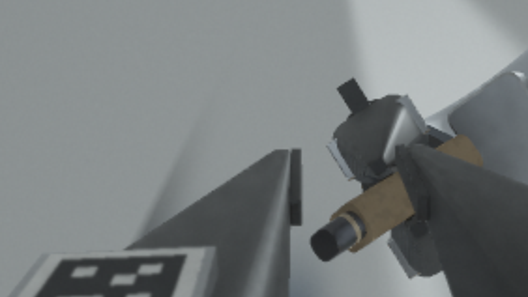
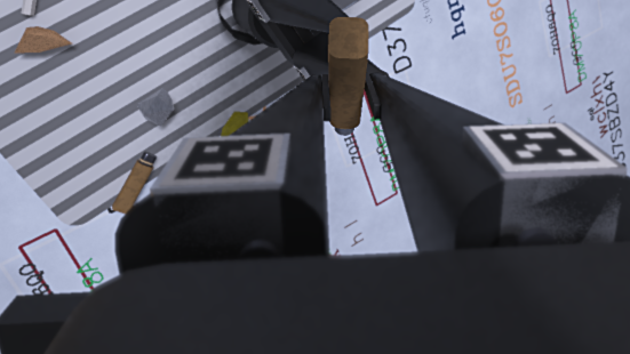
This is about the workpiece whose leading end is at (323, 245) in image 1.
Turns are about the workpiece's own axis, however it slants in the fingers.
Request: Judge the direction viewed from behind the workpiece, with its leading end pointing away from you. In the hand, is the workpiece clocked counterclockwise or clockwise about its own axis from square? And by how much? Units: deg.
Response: clockwise, 5 deg
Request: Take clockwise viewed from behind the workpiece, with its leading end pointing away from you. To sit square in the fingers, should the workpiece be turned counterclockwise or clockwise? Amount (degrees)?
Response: counterclockwise, 5 deg
